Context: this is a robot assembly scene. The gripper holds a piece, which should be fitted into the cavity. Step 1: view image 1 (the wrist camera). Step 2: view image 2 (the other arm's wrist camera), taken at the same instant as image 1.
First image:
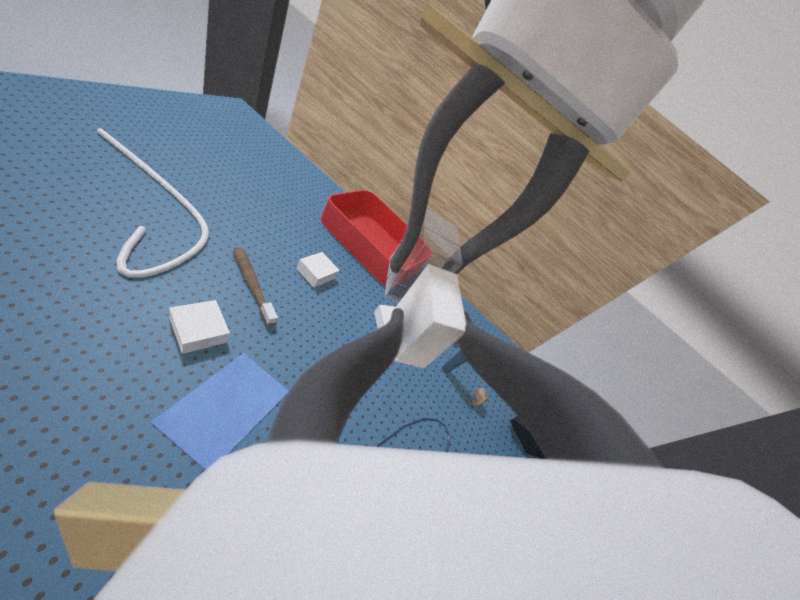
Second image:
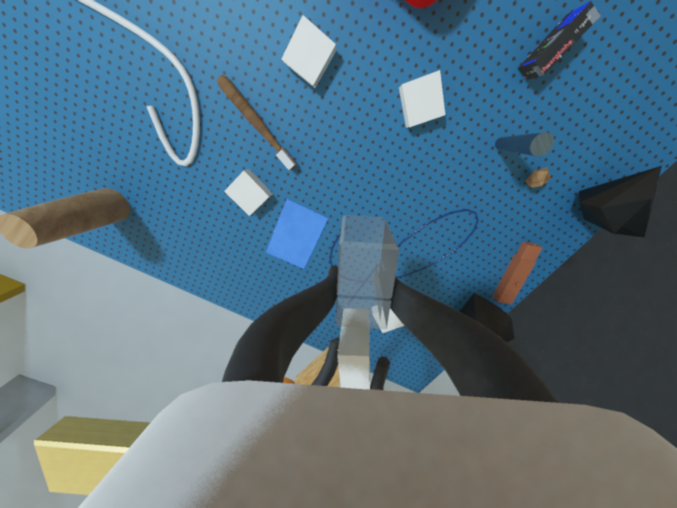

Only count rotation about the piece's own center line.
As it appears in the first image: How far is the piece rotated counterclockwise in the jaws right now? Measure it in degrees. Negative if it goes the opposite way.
-25
